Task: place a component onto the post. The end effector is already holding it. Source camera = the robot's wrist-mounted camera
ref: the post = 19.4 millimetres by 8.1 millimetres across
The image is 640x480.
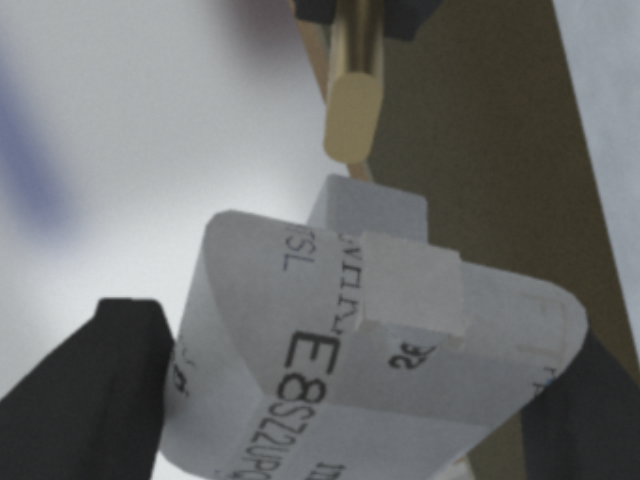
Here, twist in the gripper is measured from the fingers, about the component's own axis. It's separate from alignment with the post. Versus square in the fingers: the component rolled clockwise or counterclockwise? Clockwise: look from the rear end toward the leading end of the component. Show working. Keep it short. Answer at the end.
Across its leading end, its midline runs from (302, 229) to (394, 250)
Square in the fingers, that would run from (301, 239) to (397, 241)
So it's rolled about 19° clockwise
Final answer: Clockwise

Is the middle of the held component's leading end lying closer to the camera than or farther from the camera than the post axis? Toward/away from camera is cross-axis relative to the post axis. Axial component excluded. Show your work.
Leading end at (349, 240), post at (351, 121)
Gap along the axis ≈ 28.9 mm
Pushed straight on, it lands at (355, 105)
Its miss has a component of 15.9 px closer to the camera
Scale that way ≈ 4.88 px/mm
Offset = 15.9 / 4.88 = 3.3 mm
Final answer: Closer

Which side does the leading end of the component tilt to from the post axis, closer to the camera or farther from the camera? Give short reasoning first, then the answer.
If it were straight, the component would be seen about 49° from end-on
It's seen about 52° from end-on
Its rear end leans 52 - 49 = 3° farther from the camera, so its leading end points closer to the camera
Final answer: Closer

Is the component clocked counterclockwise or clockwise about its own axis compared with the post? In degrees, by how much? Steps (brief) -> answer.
Across its leading end, its midline runs from (302, 229) to (394, 250)
Matched to the post, that would run from (301, 234) to (396, 246)
So it's rolled about 9° clockwise
Final answer: Clockwise, 9 deg

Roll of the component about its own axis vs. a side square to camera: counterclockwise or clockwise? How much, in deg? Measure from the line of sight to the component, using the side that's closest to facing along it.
Clockwise, 17 deg
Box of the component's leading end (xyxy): [281, 170, 428, 295]
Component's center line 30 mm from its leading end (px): (344, 441)
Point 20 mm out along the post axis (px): (347, 209)
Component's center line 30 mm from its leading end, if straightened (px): (340, 436)
